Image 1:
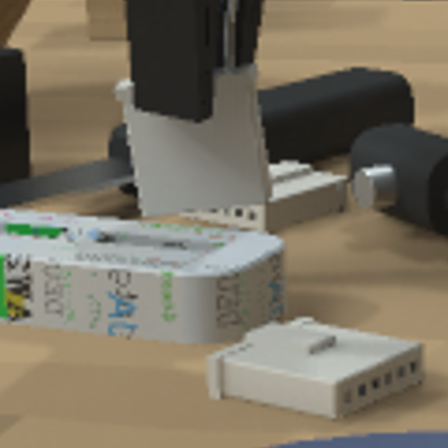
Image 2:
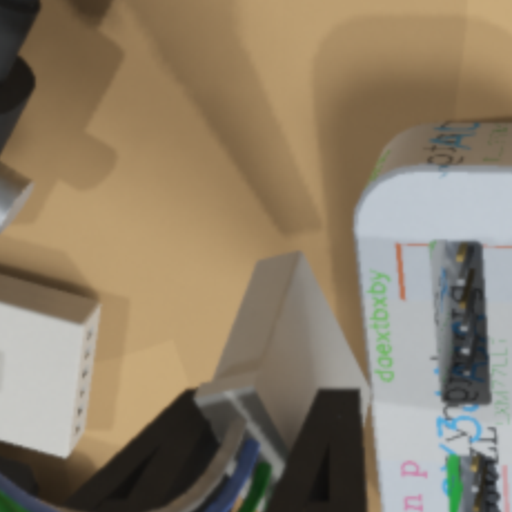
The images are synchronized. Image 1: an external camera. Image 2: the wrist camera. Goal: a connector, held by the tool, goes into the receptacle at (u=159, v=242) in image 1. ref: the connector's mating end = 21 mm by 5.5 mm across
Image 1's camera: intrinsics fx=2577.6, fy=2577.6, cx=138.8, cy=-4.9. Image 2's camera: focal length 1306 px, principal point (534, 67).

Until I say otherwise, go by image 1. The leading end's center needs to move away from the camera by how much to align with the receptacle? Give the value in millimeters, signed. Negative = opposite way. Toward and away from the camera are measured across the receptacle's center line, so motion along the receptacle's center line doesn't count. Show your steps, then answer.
Image 1: leading end at (208, 206), receptacle at (159, 242)
Image 2: leading end at (315, 327), receptacle at (461, 324)
Let g be the gap along the axis, d the offset away from image 1's camera, and s the offset to the right in image 1
s ≈ 7.9 mm
In image 1 it looks 5.3 mm out along the axis: 0.97 g + 0.25 d = 5.3
In image 2 it looks -15.3 mm across the axis (right is positive): -0.7 d - 0.71 s = -15.3
Solving: g = 1.9 mm, d = 13.8 mm
=> -13.8
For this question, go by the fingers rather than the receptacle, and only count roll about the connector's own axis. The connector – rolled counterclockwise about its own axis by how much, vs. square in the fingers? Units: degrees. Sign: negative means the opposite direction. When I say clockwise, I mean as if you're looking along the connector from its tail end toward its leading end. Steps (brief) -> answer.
Across its leading end, its midline runs from (145, 213) to (271, 200)
Square in the fingers, that would run from (152, 208) to (265, 205)
So it's rolled about 16° counterclockwise
=> 16
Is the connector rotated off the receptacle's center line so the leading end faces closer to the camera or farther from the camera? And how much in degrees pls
0 degrees
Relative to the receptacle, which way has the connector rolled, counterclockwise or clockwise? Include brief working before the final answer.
Across its leading end, its midline runs from (145, 213) to (271, 200)
Matched to the receptacle, that would run from (151, 208) to (265, 205)
So it's rolled about 15° counterclockwise
=> Counterclockwise
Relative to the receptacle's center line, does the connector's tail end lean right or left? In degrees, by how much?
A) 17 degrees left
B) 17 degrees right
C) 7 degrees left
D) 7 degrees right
C
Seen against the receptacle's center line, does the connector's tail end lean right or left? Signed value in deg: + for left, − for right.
7
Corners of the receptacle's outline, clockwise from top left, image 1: (91, 241), (109, 232), (229, 243), (211, 253)
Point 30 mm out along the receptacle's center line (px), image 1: (150, 53)
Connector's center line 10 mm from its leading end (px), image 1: (197, 147)
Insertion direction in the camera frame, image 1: [0.05, 0.99, 0.16]
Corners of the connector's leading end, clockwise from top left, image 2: (255, 259), (302, 247), (373, 392), (328, 402)
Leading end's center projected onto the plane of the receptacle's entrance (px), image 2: (320, 317)
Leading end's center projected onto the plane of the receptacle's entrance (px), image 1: (208, 218)
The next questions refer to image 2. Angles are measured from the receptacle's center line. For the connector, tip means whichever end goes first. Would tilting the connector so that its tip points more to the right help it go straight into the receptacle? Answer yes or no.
yes
